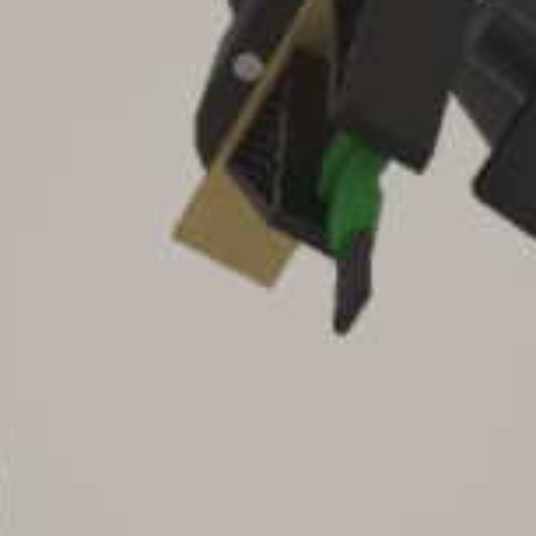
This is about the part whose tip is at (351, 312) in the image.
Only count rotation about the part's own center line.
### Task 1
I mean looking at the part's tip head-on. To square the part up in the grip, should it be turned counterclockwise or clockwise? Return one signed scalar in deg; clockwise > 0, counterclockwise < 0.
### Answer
0.0

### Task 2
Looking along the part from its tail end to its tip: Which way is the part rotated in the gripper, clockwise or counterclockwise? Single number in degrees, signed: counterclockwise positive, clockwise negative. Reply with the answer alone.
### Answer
0.0
